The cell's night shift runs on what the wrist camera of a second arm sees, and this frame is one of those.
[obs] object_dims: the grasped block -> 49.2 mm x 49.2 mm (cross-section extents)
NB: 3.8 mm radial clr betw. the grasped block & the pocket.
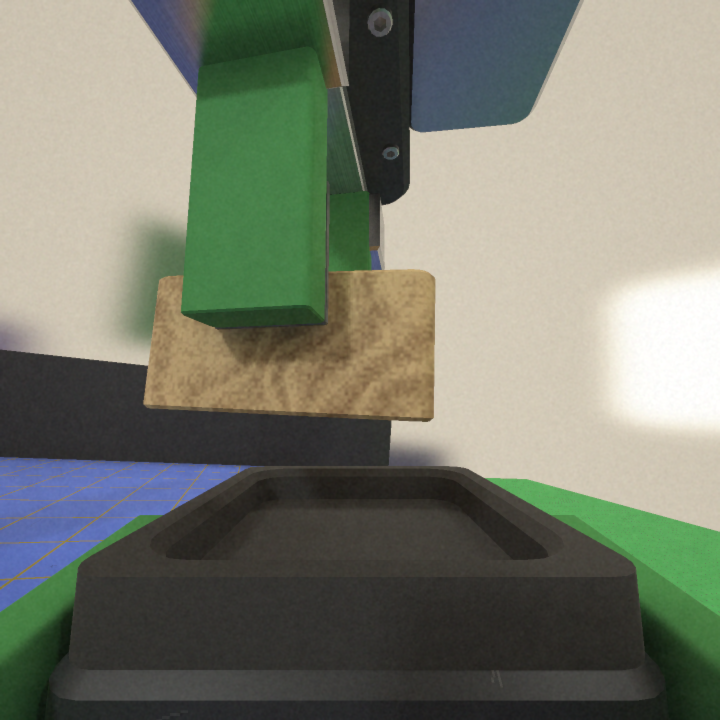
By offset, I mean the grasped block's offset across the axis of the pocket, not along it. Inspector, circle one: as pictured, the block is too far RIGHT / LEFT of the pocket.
Left
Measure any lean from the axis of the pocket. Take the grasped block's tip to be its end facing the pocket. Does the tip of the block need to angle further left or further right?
Further right
